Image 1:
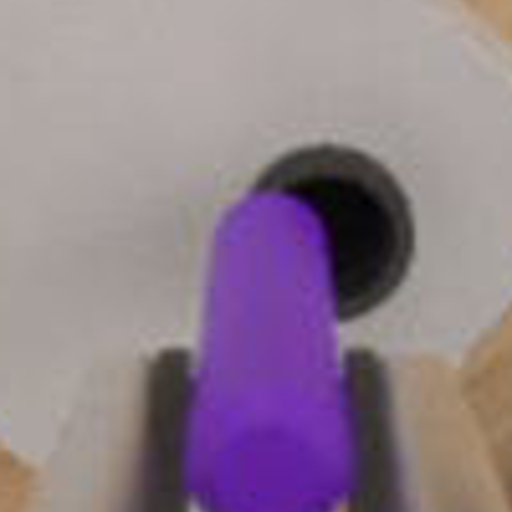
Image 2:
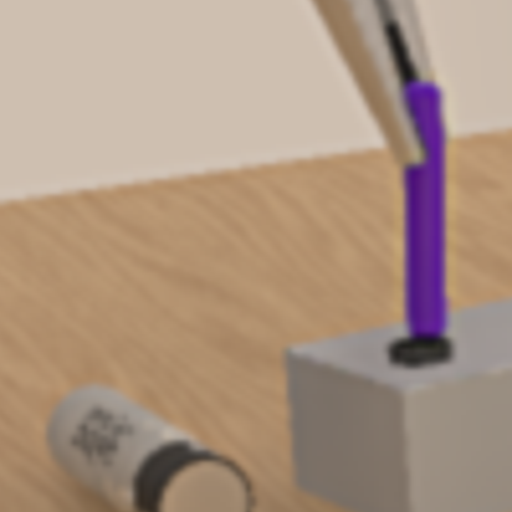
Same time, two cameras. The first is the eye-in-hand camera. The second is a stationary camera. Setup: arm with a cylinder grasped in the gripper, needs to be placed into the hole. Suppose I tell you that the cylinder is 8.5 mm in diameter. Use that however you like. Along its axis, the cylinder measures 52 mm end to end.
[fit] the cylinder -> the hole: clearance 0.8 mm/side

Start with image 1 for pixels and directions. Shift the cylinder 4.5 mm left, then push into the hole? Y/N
No. That move goes the wrong way. Swing the cylinder's tail end 3 degrees away from the camera, pivoting on its tip. Shift the cylinder 4.5 mm right. Then slide it straight in.
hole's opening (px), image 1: (327, 241)
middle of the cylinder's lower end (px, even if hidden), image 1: (268, 243)
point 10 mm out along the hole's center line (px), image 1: (331, 279)
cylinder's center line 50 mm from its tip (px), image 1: (267, 459)
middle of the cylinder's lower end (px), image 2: (426, 335)
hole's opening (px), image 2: (420, 342)
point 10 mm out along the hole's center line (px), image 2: (416, 295)
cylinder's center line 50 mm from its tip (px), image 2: (422, 96)
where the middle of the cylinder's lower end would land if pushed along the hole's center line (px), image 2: (426, 337)
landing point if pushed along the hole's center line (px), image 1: (268, 242)
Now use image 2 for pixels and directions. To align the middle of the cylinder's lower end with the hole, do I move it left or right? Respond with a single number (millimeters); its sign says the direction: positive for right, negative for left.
-1.5
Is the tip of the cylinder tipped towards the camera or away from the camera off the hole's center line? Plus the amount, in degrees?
away, 1 degree
